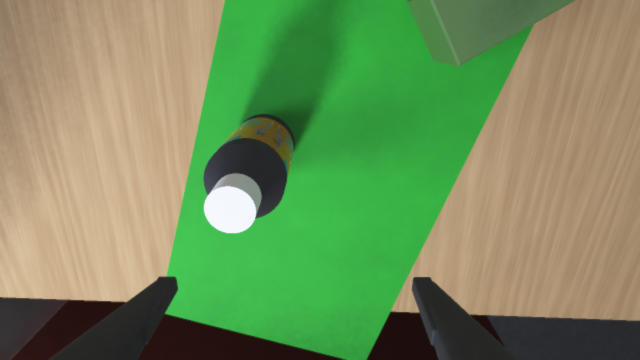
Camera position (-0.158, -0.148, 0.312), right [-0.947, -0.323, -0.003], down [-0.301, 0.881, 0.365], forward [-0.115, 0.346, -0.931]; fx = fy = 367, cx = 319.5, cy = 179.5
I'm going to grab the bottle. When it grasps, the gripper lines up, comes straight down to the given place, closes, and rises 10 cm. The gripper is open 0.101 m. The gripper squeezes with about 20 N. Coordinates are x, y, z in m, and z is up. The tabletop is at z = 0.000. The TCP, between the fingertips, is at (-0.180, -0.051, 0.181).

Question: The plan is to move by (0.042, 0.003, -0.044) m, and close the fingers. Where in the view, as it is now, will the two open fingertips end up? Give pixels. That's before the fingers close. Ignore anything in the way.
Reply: (129, 213) and (318, 213)

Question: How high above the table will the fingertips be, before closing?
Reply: 0.137 m

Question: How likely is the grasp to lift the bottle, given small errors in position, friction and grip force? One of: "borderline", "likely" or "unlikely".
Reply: unlikely
